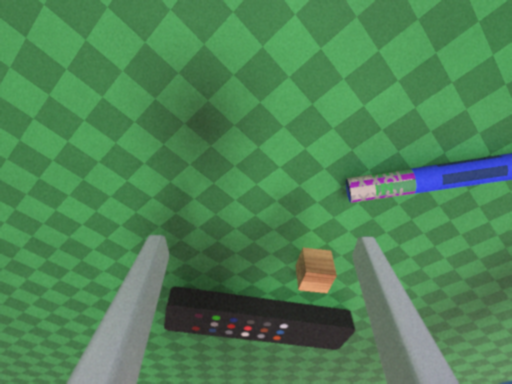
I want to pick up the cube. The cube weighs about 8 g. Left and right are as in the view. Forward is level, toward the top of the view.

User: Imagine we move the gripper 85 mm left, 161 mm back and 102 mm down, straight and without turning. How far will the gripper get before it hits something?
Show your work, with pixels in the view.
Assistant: Path of the gripper's tip: (261, 245) to (169, 274)
Height above the table: 88 mm to -14 mm
After 181 mm, a finger hits the table at (213, 269).
Answer: About 181 mm
